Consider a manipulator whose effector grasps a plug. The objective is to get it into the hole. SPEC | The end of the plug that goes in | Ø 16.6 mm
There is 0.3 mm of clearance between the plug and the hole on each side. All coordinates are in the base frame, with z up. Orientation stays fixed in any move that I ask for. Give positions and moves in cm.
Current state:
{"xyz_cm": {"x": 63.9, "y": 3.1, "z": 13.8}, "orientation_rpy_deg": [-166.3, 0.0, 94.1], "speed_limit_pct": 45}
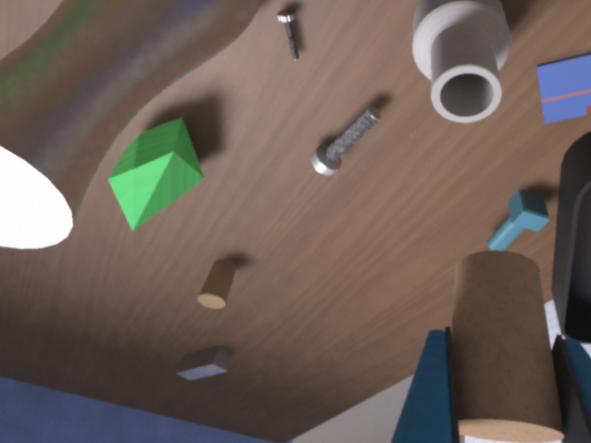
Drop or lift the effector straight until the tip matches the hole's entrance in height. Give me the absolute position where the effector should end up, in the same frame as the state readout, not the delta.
{"x": 63.9, "y": 3.1, "z": 6.8}
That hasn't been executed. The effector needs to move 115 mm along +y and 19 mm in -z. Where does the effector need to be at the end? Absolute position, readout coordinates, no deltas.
{"x": 63.9, "y": 14.6, "z": 11.9}
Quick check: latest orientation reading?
[-166.3, 0.0, 94.1]
